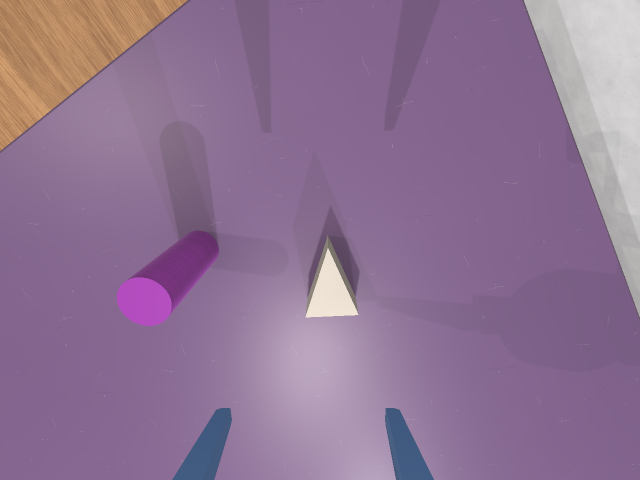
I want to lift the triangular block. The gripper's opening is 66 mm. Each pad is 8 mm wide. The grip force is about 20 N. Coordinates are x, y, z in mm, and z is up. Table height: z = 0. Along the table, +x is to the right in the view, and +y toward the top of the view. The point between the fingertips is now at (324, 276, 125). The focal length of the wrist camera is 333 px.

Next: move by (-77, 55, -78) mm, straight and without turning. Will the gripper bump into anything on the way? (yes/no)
yes

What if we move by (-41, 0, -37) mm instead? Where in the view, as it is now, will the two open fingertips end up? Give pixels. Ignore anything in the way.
(172, 357) and (295, 356)

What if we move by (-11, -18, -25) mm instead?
(226, 400) and (353, 400)

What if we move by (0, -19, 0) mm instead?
(234, 447) and (382, 447)

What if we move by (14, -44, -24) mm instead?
(276, 441) and (399, 442)

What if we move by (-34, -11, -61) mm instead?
(204, 346) and (312, 346)

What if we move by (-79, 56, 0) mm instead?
(11, 296) and (183, 295)

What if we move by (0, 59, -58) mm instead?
(250, 241) and (374, 240)
